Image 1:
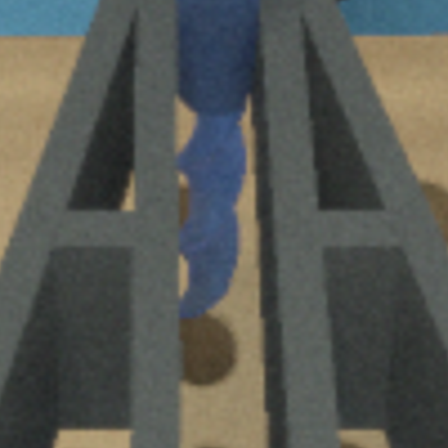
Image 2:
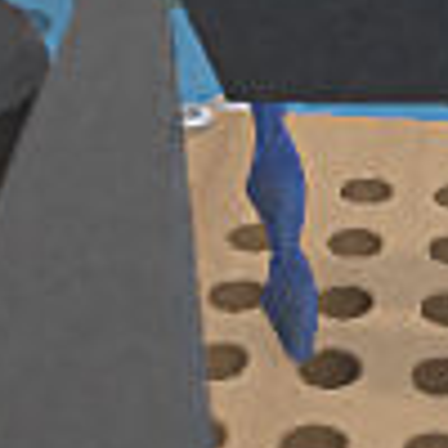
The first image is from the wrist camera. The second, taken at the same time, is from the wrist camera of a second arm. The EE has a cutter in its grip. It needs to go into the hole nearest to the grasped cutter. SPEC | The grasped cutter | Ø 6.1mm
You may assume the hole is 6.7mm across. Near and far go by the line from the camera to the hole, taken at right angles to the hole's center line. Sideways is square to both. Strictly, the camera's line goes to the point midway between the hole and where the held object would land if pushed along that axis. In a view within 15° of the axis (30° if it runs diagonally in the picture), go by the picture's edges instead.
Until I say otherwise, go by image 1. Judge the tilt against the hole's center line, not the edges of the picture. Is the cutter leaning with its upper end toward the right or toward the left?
Its upper end is leaning toward the left.
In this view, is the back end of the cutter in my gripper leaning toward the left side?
Yes
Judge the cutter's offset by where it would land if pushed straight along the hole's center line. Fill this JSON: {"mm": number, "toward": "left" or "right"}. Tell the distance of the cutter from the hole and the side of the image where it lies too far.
{"mm": 2.0, "toward": "left"}
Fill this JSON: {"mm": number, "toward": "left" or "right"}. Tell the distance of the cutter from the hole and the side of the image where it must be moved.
{"mm": 2.0, "toward": "right"}
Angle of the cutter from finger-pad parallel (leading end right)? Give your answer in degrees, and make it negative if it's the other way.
0
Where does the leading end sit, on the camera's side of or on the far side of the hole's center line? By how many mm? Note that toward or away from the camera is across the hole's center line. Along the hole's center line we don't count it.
3.2 mm to the far side
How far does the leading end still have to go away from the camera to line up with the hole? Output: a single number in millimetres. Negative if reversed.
-3.2
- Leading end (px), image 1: (202, 297)
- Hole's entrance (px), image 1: (200, 346)
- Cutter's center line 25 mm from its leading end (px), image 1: (208, 174)
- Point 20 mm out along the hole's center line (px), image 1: (246, 266)
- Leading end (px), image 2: (294, 344)
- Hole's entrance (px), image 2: (329, 366)
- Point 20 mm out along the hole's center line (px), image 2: (330, 199)
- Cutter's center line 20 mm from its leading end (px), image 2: (276, 196)
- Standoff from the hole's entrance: 2.3 mm
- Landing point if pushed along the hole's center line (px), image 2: (294, 363)
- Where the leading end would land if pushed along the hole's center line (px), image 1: (198, 305)
